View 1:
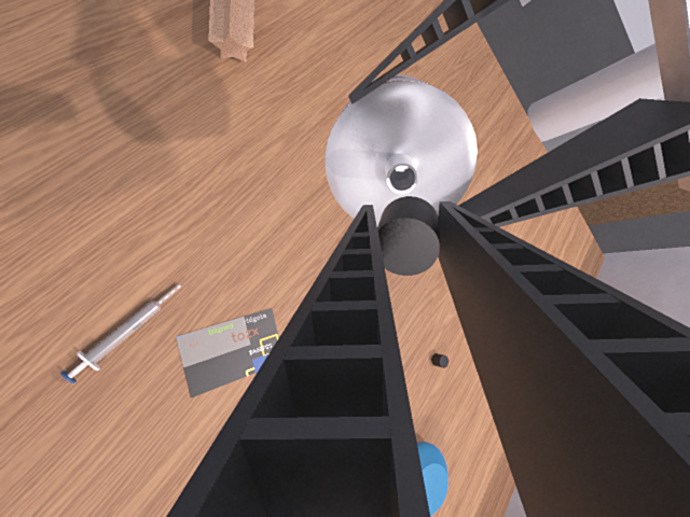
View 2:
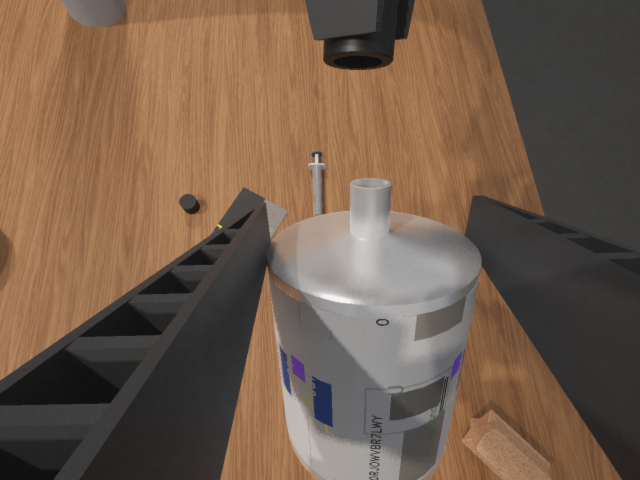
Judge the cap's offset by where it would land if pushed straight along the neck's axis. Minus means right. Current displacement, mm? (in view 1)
1 mm
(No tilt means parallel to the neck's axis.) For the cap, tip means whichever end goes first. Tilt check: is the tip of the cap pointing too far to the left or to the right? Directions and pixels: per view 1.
right
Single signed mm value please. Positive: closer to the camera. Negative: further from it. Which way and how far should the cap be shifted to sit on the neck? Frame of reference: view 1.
4
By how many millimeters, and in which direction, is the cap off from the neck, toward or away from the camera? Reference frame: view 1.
4 mm away from the camera
